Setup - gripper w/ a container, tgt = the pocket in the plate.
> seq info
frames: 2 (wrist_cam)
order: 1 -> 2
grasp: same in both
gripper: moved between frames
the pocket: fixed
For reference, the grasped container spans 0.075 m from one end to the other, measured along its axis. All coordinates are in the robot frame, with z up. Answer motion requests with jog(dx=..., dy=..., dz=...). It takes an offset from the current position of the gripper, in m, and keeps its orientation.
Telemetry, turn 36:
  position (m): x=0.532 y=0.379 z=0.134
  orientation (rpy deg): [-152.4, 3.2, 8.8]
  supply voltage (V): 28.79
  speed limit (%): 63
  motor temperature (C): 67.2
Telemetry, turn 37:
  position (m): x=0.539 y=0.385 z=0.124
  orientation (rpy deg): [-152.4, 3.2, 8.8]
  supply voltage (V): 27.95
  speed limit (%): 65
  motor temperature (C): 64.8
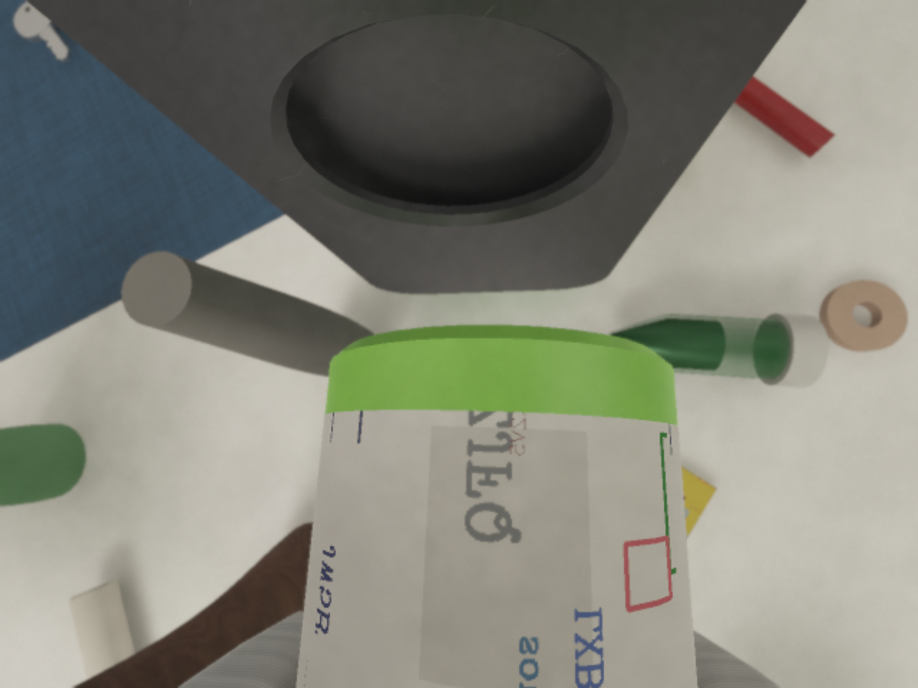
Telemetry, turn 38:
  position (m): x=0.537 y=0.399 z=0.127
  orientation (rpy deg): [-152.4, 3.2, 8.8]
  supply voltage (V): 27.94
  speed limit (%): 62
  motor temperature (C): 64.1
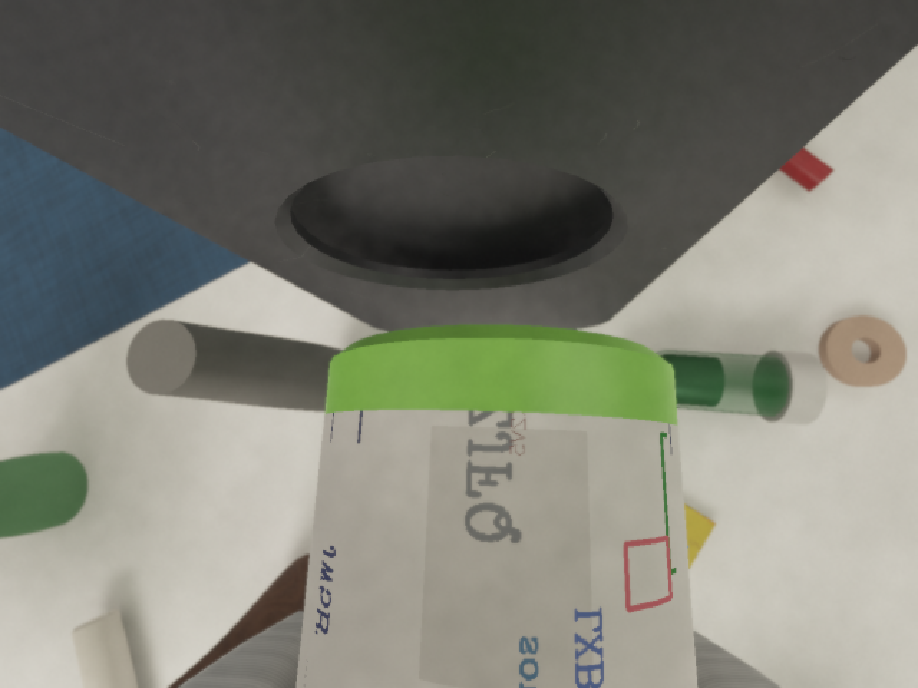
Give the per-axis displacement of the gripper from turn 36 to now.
x=0.005 y=0.020 z=-0.007
